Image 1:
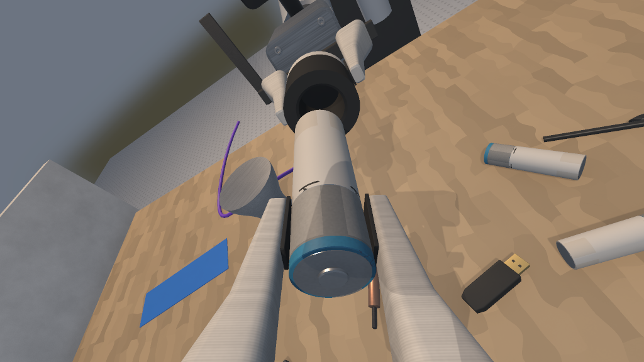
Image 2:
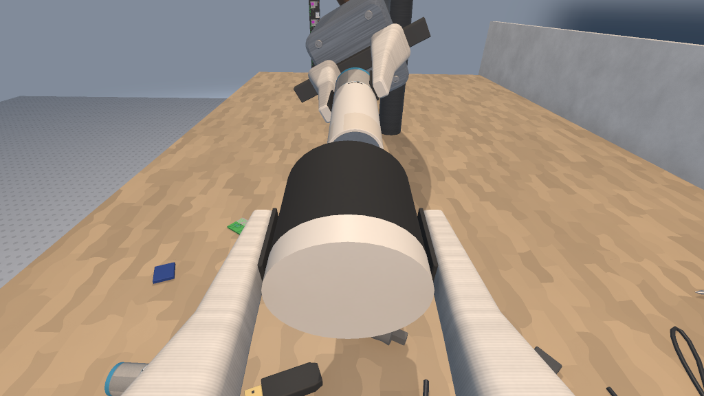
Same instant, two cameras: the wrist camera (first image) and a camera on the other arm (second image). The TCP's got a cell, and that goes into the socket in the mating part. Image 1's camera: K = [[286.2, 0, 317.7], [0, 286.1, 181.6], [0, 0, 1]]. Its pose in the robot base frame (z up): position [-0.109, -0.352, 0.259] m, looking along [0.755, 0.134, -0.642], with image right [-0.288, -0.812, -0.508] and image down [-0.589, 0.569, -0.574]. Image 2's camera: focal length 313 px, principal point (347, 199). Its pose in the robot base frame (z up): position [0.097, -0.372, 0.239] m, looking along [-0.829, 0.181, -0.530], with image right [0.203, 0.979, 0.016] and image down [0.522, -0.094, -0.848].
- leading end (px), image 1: (319, 132)
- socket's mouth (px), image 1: (321, 109)
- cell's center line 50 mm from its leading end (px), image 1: (327, 215)
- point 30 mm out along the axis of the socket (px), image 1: (325, 138)
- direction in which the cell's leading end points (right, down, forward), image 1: [-0.04, -0.62, 0.78]
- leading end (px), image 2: (354, 155)
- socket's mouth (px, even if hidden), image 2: (347, 194)
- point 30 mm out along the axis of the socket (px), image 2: (347, 143)
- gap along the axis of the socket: 22 mm
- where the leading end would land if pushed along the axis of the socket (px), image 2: (356, 194)
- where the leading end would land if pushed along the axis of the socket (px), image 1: (317, 112)
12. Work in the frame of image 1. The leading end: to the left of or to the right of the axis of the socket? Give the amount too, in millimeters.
left, 2 mm
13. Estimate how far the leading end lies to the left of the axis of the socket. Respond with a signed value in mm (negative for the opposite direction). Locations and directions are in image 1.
2
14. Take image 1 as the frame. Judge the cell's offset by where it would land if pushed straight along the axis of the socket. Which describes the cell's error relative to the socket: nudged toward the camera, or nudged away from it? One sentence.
It's nudged away from the camera.
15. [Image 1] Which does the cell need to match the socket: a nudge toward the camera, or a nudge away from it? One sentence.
It needs a nudge toward the camera.
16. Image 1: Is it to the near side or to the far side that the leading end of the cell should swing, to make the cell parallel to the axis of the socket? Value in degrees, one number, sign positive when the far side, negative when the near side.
2
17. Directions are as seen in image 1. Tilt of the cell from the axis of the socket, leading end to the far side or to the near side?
near side
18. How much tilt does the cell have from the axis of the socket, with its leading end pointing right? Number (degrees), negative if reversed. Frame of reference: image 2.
-1
